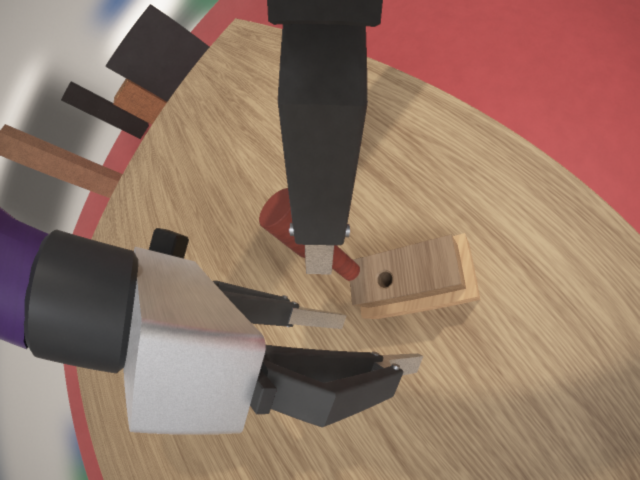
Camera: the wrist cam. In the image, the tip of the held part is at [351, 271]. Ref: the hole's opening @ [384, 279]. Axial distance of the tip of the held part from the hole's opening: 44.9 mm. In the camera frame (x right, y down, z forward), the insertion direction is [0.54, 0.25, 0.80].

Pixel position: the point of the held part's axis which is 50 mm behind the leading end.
[297, 224]
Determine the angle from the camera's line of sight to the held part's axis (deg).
43°
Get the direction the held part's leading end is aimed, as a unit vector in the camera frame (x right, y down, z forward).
[0.59, 0.52, 0.62]
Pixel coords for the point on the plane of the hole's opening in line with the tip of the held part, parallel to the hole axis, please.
[380, 282]
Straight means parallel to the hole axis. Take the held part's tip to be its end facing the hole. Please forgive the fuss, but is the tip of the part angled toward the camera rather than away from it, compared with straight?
Yes
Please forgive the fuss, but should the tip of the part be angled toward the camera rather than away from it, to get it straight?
No
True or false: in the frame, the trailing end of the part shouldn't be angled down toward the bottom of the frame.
False
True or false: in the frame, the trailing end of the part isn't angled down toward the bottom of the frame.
True
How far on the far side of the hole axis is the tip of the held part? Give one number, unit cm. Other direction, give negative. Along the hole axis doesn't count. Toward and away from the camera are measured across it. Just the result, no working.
0.2
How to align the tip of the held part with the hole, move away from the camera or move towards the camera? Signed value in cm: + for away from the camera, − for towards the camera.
-0.2
